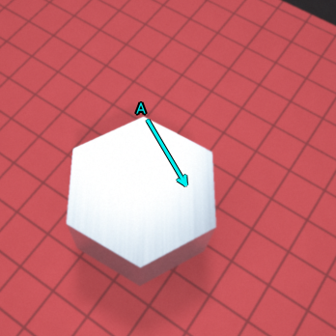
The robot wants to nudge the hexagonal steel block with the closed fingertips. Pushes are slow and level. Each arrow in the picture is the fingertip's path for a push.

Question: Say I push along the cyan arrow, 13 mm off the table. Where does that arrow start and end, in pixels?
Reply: From [147, 120] to [185, 184]

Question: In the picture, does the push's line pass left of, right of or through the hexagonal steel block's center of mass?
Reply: Right of it

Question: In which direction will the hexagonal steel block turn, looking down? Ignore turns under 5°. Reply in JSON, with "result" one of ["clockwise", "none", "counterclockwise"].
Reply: {"result": "clockwise"}
